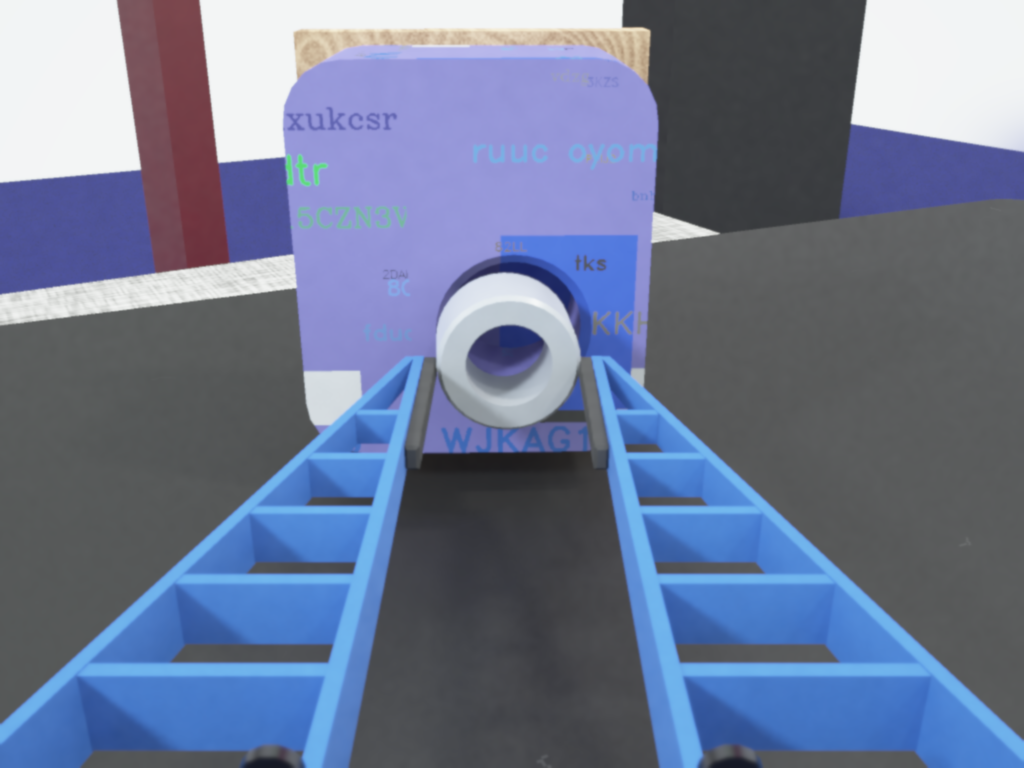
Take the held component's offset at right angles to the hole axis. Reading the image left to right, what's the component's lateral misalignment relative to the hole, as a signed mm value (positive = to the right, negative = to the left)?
-2.0 mm
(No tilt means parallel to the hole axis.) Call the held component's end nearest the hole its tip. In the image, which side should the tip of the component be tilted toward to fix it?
Right
